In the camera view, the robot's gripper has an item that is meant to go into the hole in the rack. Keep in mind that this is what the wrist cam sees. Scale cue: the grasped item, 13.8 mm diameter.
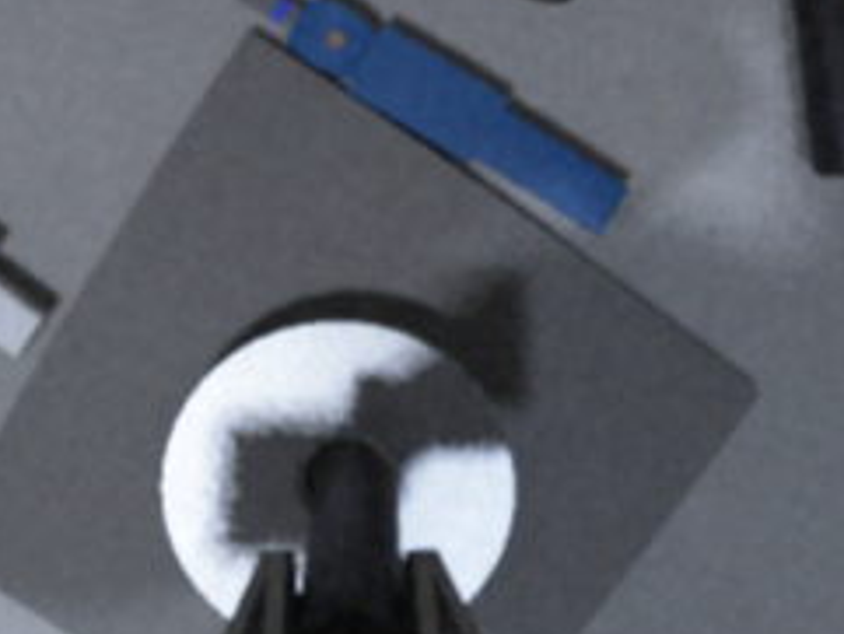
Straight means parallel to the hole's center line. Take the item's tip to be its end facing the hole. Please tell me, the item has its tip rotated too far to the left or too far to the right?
Too far to the right.
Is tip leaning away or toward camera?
toward
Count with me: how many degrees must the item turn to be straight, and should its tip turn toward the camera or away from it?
2 degrees, away from the camera.
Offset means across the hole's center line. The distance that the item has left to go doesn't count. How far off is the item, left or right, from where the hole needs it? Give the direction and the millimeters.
1.8 mm right
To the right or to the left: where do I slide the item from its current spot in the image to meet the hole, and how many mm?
To the left, 1.8 mm
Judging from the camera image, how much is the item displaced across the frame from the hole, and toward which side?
1.8 mm toward the right
